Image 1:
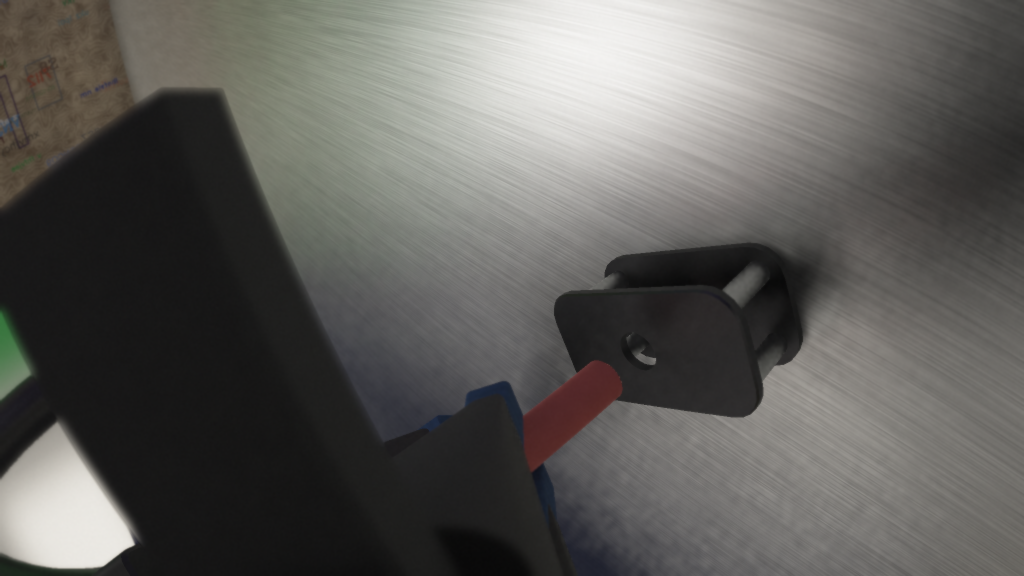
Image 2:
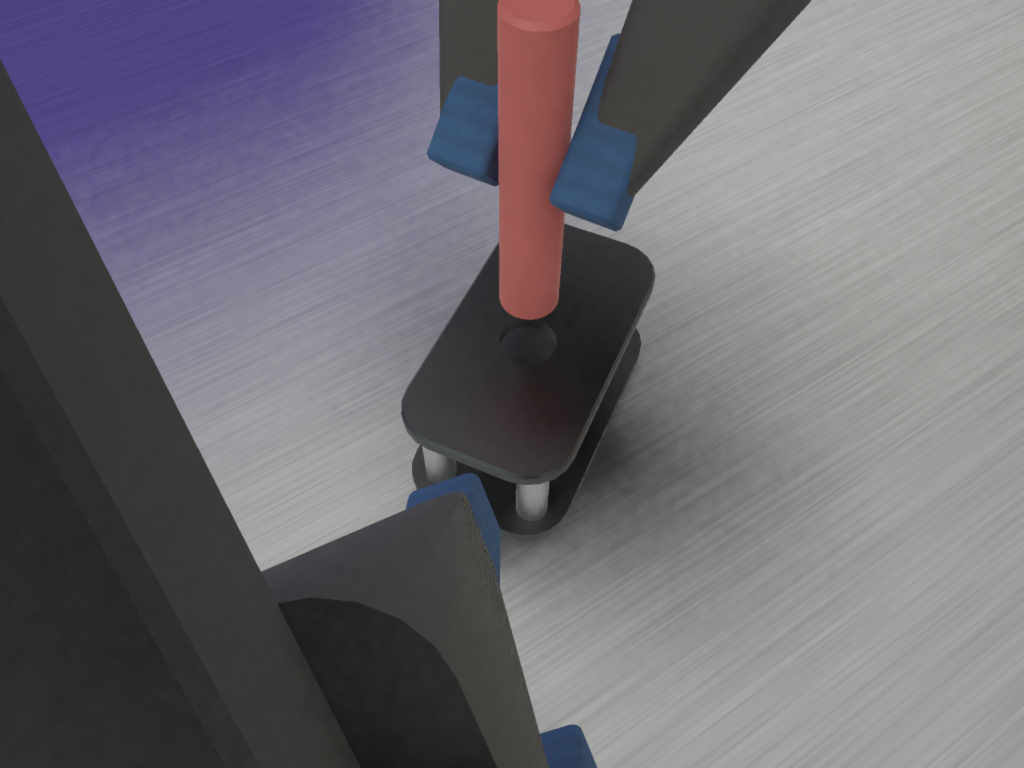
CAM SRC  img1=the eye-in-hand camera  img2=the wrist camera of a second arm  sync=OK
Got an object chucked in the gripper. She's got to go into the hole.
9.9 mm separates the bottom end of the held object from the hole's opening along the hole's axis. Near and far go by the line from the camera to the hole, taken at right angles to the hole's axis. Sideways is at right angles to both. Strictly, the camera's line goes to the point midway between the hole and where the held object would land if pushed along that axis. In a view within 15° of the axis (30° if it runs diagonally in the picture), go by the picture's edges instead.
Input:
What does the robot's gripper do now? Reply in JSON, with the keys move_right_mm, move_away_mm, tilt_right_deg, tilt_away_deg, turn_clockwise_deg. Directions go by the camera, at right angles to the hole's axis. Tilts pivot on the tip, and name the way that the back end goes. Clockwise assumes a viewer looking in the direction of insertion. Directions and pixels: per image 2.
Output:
{"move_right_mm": 0.1, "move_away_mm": -0.1, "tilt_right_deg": 0, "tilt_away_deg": 0, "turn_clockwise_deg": 0}
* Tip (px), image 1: (606, 377)
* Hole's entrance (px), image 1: (637, 351)
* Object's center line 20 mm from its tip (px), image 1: (532, 439)
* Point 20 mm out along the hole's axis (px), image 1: (571, 408)
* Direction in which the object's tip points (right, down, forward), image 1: [0.72, -0.45, 0.53]
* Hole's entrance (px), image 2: (528, 341)
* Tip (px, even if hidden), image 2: (528, 299)
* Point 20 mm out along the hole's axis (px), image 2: (531, 251)
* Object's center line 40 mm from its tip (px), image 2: (537, 57)
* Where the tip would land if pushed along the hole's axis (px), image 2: (527, 341)
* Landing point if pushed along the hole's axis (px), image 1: (637, 351)
